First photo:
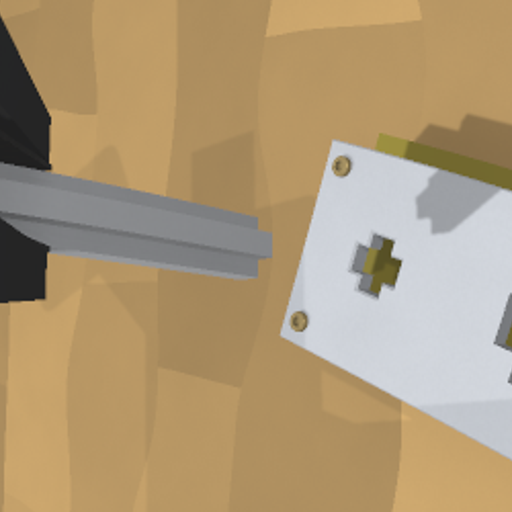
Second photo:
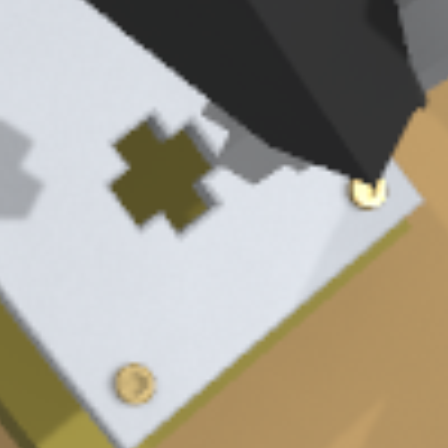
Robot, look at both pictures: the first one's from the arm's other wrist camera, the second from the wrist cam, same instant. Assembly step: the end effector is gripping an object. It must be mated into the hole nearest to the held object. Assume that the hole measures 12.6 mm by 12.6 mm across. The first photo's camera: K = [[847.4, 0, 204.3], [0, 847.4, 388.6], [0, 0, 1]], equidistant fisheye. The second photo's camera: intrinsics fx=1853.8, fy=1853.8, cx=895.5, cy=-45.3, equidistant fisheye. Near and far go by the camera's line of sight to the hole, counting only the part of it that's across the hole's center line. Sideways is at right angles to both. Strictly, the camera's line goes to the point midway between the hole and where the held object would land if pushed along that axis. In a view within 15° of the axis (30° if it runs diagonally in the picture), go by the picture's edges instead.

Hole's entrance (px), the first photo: [374, 265]
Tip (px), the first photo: [250, 249]
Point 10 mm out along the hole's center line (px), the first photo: [344, 261]
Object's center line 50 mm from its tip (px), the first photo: [16, 208]
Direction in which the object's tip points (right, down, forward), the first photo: [0.71, 0.01, 0.71]
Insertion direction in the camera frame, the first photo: [0.76, -0.02, 0.65]
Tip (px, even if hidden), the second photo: [259, 124]
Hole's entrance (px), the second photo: [166, 173]
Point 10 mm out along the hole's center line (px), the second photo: [188, 161]
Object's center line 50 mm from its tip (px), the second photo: [409, 4]
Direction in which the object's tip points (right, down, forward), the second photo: [-0.52, 0.25, 0.82]
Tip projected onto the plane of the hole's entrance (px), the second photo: [167, 174]
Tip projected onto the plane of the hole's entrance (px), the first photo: [374, 265]
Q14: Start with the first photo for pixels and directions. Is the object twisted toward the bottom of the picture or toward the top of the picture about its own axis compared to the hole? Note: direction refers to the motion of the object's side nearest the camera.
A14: Up
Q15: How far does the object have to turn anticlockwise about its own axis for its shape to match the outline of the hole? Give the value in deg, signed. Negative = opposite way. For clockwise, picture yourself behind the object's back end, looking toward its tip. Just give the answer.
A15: -23
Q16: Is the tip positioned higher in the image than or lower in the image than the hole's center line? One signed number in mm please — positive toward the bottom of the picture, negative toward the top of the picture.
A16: 0.0
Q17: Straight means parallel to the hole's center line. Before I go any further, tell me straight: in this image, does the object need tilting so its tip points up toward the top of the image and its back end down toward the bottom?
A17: Yes
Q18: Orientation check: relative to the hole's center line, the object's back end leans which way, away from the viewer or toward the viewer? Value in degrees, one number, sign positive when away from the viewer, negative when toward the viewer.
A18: -4
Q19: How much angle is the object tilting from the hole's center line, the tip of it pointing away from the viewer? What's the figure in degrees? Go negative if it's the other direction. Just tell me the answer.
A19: 4
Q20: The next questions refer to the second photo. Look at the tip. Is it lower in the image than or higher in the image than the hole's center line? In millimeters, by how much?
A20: Lower, 0.1 mm
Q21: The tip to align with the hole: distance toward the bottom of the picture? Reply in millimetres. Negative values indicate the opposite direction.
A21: -0.1
